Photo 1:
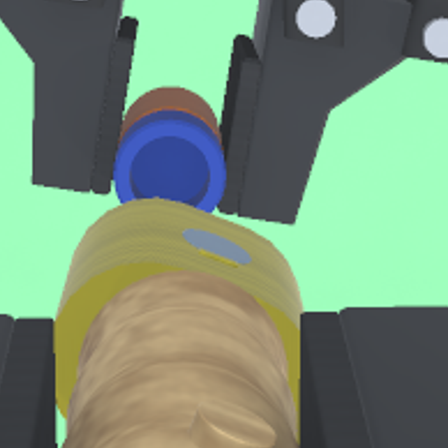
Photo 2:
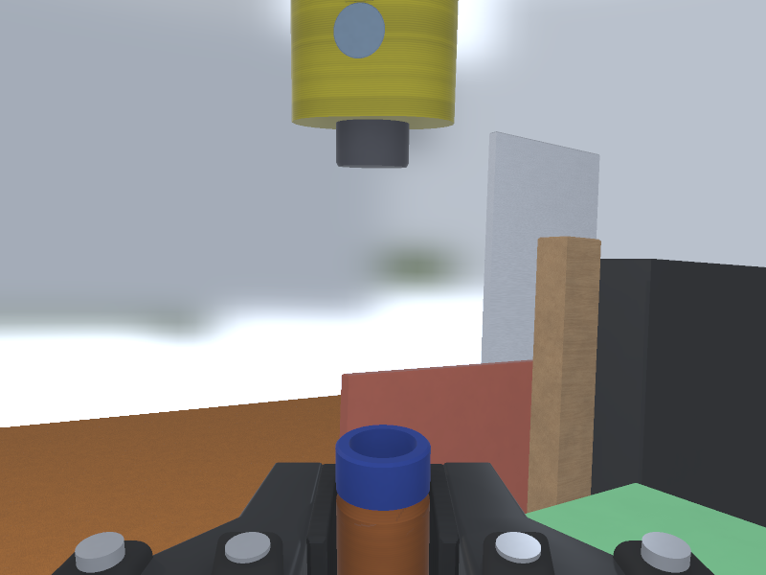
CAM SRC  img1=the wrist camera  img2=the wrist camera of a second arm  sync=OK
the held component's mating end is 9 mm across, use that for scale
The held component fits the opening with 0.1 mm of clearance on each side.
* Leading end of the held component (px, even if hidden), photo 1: (184, 275)
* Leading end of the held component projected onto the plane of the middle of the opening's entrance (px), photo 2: (373, 443)
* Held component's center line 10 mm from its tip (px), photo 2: (373, 82)
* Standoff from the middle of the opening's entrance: 36 mm
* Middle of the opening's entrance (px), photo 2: (383, 442)
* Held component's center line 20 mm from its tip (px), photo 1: (182, 360)
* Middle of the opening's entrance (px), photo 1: (169, 176)

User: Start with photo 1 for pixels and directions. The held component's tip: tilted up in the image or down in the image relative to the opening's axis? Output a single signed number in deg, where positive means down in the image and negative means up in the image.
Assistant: 0
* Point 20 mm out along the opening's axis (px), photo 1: (169, 224)

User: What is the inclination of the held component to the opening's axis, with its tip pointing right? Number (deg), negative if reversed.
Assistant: 1
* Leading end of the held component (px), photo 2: (372, 166)
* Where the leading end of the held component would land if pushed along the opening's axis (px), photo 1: (181, 175)
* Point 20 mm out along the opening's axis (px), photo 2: (383, 296)
